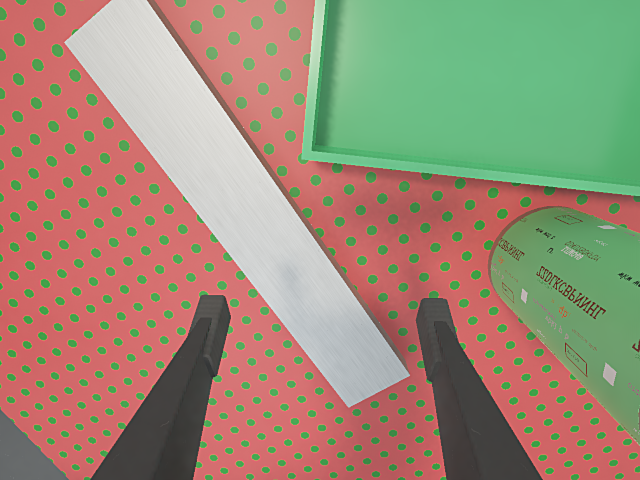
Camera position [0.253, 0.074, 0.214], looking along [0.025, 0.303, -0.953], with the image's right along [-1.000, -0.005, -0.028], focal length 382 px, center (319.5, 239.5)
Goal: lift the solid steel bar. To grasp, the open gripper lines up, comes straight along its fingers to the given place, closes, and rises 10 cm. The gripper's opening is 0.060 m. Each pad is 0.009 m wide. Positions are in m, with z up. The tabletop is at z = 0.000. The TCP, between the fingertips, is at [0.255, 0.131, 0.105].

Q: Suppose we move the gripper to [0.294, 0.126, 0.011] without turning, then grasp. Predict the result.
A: A finger hits the solid steel bar on the way in.

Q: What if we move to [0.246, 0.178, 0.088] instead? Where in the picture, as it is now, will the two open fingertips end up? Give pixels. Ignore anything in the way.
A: [271, 391] and [422, 394]

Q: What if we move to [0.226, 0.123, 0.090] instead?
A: [322, 266] and [497, 268]
